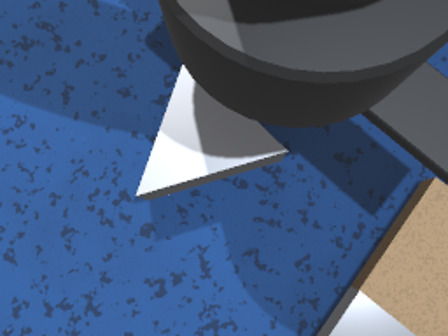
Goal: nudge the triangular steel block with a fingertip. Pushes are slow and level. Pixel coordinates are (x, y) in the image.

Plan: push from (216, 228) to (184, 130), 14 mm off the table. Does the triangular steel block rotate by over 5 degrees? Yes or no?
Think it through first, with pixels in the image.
In the image, it goes mostly up.
The center of mass is at (205, 137).
The push's line passes left of the center of mass.
Pushing up, left of the center of mass, turns it clockwise.
Answer: Yes
